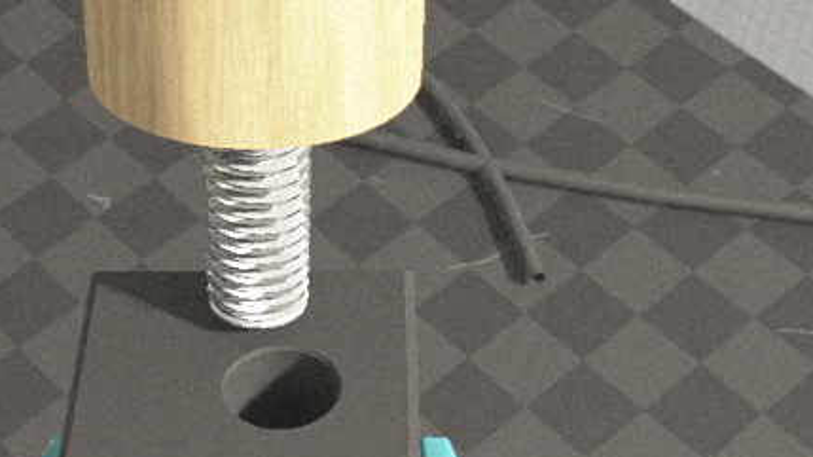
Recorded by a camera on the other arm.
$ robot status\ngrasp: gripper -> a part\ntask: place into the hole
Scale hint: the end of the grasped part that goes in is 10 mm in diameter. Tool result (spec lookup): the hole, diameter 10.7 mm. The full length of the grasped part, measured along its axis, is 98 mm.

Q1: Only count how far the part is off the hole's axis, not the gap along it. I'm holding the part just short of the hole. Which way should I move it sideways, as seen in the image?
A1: Right.

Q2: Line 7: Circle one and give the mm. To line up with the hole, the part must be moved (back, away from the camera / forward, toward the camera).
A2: Forward, toward the camera, 10.9 mm

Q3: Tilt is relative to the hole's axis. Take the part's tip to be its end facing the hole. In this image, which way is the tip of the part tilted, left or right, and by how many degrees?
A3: Left, 3 degrees

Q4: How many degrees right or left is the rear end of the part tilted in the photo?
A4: 3° right.

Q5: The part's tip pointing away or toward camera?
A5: toward
